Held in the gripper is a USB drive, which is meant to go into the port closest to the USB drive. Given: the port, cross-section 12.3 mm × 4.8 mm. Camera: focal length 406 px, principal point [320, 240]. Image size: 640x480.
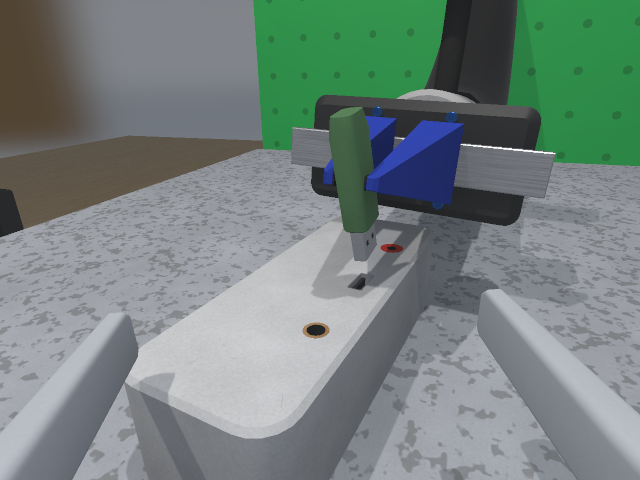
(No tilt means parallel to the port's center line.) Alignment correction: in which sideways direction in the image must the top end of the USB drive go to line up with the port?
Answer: Right
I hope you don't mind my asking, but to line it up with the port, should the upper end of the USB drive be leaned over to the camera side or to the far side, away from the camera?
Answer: Far side
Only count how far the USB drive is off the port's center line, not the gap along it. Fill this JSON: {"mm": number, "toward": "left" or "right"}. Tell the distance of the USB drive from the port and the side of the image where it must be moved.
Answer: {"mm": 2, "toward": "left"}
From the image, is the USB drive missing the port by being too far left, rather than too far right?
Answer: No
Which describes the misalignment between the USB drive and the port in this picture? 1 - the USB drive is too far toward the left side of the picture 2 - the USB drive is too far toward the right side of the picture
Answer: 2
